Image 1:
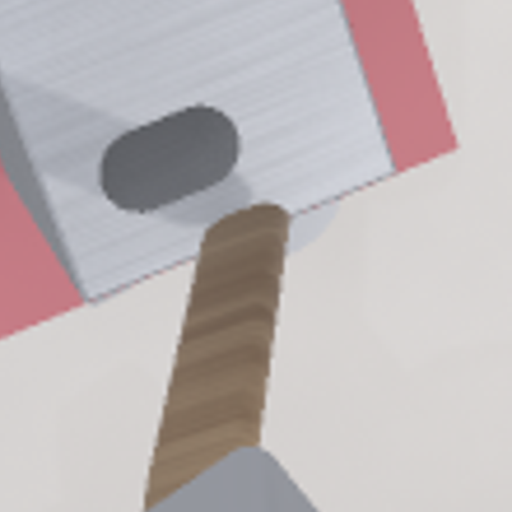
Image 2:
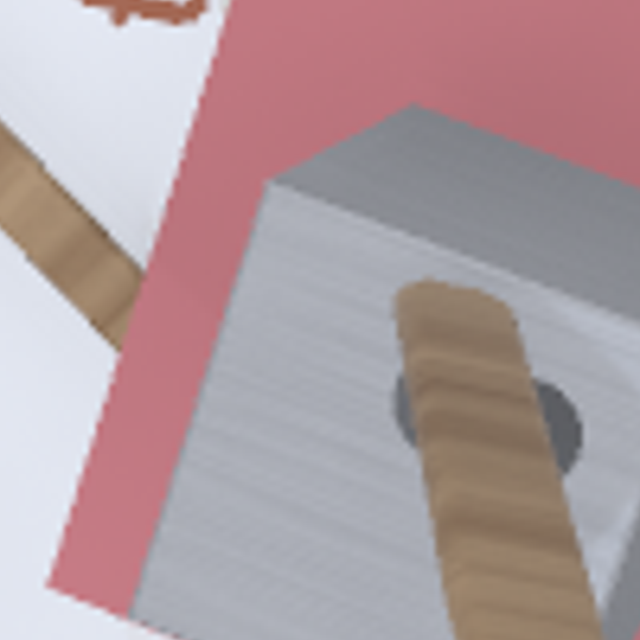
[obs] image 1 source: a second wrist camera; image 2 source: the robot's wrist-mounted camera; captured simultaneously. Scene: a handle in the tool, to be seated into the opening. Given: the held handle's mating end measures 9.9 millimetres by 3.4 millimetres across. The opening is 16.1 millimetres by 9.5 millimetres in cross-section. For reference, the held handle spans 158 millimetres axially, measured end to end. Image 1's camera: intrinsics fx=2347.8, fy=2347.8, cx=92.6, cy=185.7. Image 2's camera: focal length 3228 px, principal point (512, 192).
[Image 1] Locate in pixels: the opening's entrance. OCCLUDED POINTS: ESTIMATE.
(169, 159)

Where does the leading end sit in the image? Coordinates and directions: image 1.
(248, 216)

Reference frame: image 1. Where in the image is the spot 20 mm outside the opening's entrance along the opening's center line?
(216, 213)

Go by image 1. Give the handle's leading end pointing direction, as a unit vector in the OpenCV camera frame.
[0.13, -0.35, 0.93]

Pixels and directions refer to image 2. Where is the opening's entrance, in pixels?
(487, 419)

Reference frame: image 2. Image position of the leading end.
(450, 295)

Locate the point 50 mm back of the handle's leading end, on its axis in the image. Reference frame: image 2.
(508, 548)

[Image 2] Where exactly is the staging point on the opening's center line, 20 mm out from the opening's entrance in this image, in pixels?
(428, 478)

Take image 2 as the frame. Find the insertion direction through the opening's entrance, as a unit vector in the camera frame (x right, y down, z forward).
[0.21, -0.15, 0.96]

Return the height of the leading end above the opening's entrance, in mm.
1.6 mm

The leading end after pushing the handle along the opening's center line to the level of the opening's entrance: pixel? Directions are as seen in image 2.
(455, 292)

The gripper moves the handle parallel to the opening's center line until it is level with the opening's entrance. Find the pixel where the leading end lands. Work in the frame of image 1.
(244, 212)

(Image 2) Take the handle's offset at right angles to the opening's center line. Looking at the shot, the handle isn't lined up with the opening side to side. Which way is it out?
Left

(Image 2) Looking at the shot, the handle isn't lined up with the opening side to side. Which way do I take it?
Right

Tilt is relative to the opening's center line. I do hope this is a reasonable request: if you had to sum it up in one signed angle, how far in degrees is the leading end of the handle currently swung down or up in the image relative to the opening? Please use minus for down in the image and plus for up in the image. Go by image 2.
+9°

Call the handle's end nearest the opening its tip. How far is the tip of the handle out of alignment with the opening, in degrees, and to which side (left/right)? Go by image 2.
18 degrees, left

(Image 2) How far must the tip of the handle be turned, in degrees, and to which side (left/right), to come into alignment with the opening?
18 degrees, right

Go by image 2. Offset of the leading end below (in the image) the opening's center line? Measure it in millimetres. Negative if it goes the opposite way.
-10.4

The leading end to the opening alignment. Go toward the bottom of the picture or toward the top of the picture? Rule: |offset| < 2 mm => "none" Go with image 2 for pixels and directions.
Down

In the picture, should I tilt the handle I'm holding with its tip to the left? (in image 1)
Yes

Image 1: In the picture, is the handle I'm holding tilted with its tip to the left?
No

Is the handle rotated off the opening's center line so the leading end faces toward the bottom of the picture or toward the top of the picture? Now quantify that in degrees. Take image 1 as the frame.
Up, 4°

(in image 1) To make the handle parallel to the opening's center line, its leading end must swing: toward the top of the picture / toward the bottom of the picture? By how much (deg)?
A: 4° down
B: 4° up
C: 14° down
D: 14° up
A
